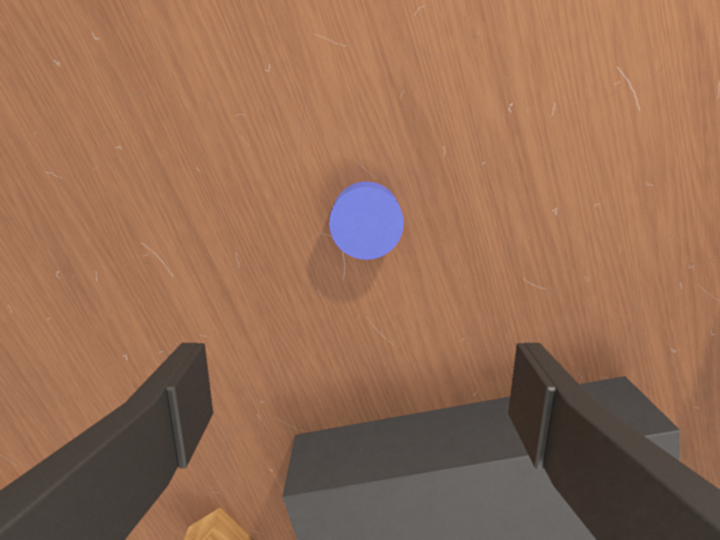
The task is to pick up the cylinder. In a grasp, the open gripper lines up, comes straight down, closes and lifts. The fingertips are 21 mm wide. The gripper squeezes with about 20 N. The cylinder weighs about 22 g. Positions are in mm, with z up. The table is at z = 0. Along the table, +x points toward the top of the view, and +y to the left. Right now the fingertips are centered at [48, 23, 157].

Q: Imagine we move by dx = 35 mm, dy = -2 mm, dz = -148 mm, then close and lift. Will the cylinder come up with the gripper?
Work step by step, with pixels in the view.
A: Open fingertips: [292, 171] and [435, 171]
Their height above the table: 9 mm
Way in: clear.
The fingers overlap it by 12 mm from their tips.
They only catch its edge, so the first finger pushes it aside.
Answer: No

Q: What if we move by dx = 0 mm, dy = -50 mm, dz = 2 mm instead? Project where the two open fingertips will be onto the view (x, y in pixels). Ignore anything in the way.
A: [407, 384] and [715, 384]

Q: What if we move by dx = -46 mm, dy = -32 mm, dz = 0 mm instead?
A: [336, 517] and [604, 517]
